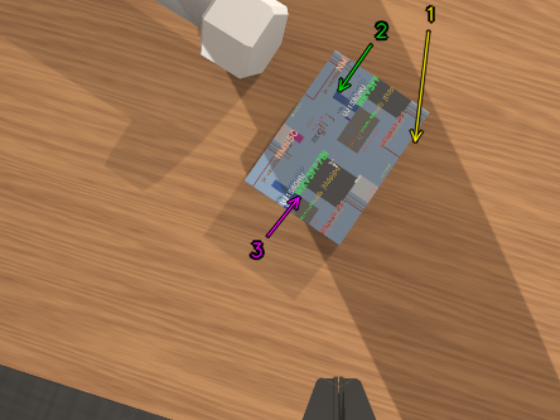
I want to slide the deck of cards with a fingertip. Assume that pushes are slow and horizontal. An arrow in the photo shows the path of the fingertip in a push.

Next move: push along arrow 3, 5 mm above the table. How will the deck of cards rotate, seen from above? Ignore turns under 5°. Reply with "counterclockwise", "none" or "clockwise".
none
